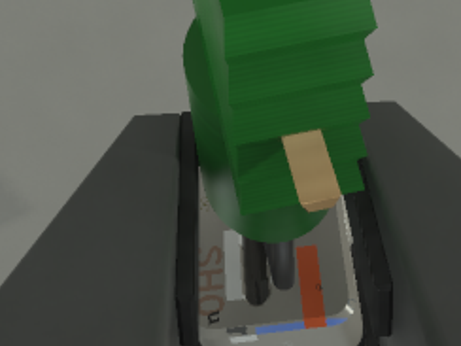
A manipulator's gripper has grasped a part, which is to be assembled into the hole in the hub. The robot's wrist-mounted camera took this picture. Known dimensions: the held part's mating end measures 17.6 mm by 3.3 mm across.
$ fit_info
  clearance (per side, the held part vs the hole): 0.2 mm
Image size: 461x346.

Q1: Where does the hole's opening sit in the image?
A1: (253, 246)
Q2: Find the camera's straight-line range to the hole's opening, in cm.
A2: 14.9 cm
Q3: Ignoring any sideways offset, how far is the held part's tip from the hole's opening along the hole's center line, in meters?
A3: 0.004 m
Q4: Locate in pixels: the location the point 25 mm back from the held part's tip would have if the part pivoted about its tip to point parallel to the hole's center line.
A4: (242, 149)
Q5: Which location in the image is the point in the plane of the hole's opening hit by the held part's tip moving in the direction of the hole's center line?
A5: (276, 249)
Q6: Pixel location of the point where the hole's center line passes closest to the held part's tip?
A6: (248, 233)
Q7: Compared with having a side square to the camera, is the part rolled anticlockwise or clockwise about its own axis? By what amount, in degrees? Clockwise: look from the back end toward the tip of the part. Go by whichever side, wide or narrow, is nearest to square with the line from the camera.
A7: 10° anticlockwise
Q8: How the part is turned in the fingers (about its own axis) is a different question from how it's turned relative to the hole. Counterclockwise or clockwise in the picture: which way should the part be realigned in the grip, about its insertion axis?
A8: clockwise
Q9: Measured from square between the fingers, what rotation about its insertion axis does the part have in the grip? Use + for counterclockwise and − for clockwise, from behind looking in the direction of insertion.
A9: 9°
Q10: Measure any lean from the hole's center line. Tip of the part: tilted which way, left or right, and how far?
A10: 7° to the left
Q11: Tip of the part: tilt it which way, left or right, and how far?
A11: 7° to the right
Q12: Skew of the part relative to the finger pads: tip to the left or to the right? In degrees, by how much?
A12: 1° right
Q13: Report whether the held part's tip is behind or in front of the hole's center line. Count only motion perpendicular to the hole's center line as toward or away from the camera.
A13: in front
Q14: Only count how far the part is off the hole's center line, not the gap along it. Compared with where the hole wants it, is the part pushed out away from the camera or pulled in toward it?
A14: Pulled in
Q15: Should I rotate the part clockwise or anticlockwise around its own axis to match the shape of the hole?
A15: clockwise
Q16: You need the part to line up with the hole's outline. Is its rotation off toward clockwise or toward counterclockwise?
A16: It's off toward counterclockwise.
